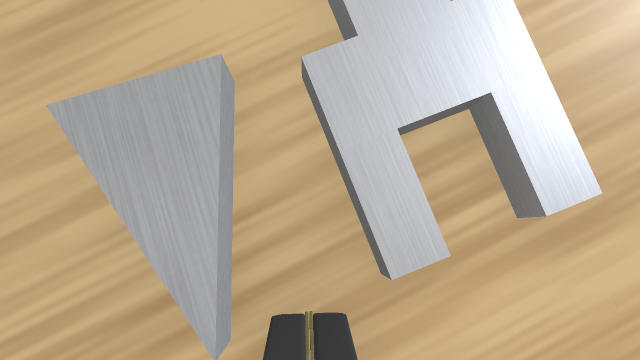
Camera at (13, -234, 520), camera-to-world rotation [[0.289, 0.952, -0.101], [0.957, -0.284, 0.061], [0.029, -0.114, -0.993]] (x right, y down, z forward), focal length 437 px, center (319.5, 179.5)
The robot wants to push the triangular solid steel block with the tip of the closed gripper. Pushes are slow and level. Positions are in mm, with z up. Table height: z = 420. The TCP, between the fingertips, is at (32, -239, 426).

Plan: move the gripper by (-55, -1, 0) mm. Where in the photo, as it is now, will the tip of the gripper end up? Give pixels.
(233, 79)

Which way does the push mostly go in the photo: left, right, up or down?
up

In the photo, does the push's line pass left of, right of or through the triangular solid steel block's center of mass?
Right of it

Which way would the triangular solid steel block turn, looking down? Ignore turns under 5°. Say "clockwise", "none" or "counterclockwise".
counterclockwise

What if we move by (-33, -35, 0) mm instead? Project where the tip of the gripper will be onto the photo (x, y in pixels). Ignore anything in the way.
(106, 217)
